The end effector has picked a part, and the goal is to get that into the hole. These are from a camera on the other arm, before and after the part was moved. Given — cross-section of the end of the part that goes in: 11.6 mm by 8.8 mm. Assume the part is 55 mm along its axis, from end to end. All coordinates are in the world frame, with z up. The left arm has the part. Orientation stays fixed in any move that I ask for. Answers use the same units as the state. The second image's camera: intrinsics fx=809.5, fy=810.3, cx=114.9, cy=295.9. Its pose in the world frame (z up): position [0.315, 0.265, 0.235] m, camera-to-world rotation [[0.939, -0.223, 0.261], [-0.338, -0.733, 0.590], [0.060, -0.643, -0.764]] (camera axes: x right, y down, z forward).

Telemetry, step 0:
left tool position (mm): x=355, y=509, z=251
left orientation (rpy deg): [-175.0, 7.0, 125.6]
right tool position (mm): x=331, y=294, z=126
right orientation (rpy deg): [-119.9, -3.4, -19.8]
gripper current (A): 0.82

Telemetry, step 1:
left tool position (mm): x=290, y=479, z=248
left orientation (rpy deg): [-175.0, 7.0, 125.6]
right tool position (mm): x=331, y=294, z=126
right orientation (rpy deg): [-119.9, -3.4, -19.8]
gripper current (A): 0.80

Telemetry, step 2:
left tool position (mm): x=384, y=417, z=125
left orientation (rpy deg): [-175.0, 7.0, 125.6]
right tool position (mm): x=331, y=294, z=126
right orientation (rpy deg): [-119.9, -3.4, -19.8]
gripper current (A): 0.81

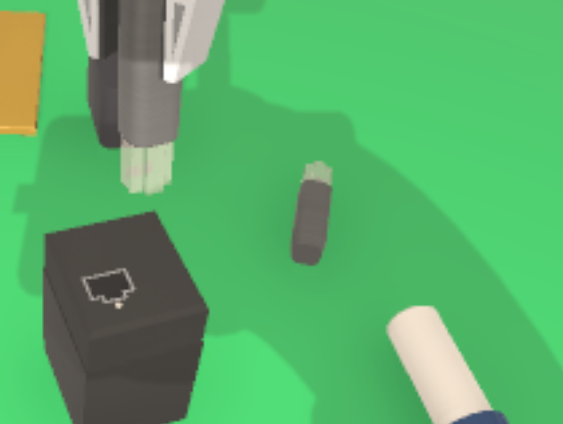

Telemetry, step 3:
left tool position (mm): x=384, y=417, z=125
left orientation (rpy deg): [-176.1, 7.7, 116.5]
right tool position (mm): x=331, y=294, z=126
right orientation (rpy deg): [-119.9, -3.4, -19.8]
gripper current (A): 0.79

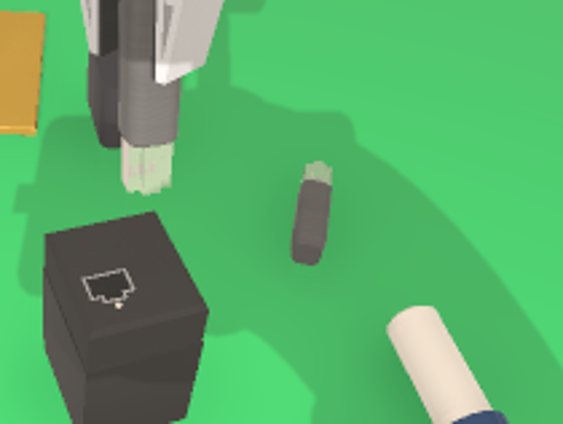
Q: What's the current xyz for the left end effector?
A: x=384, y=417, z=125
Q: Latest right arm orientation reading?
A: [-119.9, -3.4, -19.8]
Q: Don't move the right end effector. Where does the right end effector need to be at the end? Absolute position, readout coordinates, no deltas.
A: x=331, y=294, z=126
